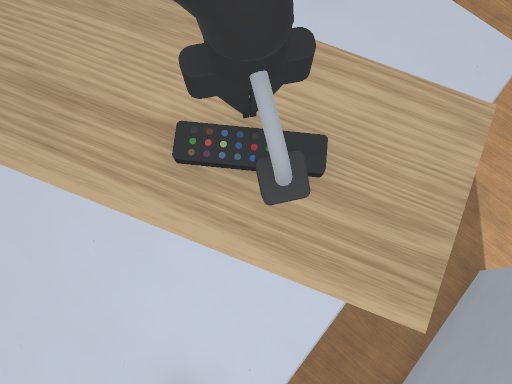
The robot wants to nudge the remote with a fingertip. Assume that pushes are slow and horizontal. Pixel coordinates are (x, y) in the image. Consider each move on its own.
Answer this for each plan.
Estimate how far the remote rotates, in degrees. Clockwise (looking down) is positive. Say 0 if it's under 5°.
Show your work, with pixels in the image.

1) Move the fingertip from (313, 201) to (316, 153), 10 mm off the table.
Center of mass: (250, 149)
Looking along the push, its line passes 70 mm right of the center of mass.
Pushing on the right turns it counterclockwise.
Answer: -14

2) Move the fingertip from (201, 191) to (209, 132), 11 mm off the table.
Center of mass: (250, 149)
Looking along the push, its line passes 45 mm left of the center of mass.
Pushing on the left turns it clockwise.
Answer: 24
